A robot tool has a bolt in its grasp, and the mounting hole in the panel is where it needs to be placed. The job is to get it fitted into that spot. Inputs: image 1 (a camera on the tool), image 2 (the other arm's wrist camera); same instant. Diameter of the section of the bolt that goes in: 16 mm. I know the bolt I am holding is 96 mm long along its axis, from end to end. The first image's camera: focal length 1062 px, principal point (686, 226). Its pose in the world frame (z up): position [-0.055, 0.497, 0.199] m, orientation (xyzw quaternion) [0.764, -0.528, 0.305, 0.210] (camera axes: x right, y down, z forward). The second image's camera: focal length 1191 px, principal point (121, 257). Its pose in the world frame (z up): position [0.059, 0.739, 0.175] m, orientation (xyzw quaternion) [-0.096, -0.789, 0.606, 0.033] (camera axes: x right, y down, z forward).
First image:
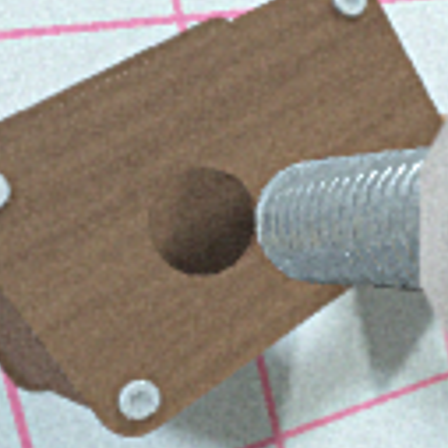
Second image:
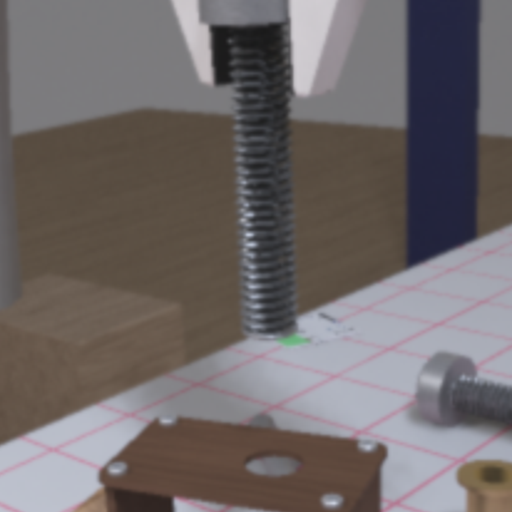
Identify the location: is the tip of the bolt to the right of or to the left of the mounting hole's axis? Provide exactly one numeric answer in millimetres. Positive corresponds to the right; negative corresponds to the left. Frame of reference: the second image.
0.1
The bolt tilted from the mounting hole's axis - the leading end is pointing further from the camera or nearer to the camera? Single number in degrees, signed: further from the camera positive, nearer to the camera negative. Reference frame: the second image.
0
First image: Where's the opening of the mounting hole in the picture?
(205, 222)
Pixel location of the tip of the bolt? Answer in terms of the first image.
(313, 221)
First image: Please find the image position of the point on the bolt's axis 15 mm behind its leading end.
(368, 220)
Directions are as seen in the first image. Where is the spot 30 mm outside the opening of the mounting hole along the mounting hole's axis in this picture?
(284, 221)
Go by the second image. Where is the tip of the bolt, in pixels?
(269, 331)
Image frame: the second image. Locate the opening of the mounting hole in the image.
(274, 462)
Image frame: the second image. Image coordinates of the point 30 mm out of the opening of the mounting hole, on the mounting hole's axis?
(270, 362)
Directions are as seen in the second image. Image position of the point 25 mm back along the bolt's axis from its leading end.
(266, 243)
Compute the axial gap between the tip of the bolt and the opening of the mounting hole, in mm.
39.2
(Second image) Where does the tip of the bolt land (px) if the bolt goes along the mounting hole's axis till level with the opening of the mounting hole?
(274, 462)
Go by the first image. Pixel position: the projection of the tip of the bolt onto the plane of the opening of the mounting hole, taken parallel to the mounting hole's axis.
(205, 222)
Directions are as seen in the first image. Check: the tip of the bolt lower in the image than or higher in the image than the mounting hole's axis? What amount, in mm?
0.0 mm
